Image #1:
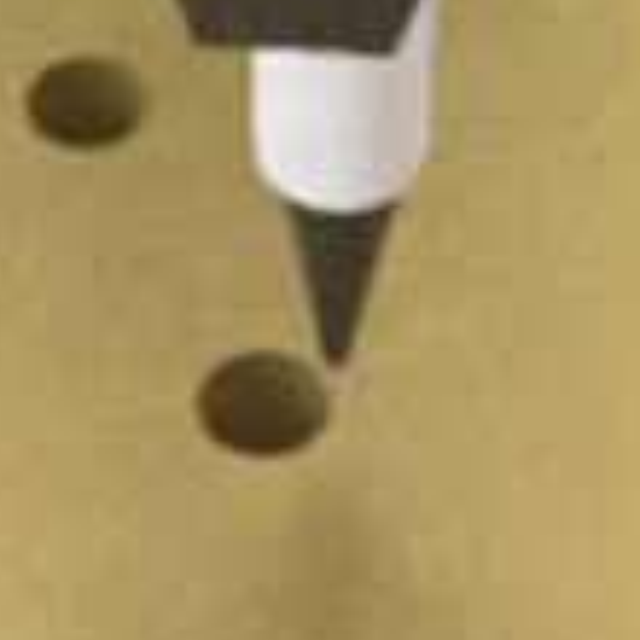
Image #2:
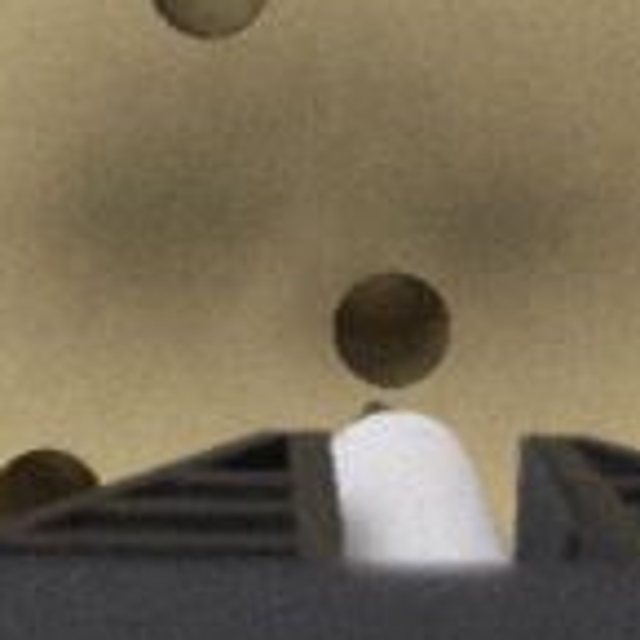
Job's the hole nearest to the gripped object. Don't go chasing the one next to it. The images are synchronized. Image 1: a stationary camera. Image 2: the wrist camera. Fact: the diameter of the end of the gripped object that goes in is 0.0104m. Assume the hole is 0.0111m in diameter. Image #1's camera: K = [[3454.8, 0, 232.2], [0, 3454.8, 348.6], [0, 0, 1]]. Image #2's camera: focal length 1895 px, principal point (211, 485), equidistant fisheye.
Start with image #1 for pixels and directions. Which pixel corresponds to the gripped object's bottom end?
(336, 358)
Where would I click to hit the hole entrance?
(264, 403)
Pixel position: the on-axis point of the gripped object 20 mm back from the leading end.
(340, 190)
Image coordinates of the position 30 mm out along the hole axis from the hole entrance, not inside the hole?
(260, 155)
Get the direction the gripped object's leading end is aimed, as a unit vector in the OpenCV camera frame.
[0.01, 0.62, 0.78]
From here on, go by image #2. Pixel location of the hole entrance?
(392, 330)
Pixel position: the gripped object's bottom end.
(375, 412)
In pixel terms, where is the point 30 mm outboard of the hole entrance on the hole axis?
(421, 400)
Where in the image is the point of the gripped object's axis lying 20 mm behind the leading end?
(391, 472)
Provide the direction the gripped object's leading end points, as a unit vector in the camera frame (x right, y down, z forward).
[0.02, -0.27, 0.96]
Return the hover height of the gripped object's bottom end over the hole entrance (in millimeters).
8.7
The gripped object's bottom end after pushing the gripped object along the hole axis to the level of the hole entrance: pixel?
(368, 391)
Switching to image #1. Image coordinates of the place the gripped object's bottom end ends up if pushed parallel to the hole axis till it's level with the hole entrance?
(335, 426)
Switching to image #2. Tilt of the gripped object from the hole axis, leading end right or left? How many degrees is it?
0°
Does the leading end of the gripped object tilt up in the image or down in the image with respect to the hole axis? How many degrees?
1° up
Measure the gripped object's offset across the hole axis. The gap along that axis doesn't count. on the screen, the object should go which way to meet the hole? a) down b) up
b
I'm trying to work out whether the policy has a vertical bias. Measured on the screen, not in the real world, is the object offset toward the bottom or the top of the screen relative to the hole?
Bottom
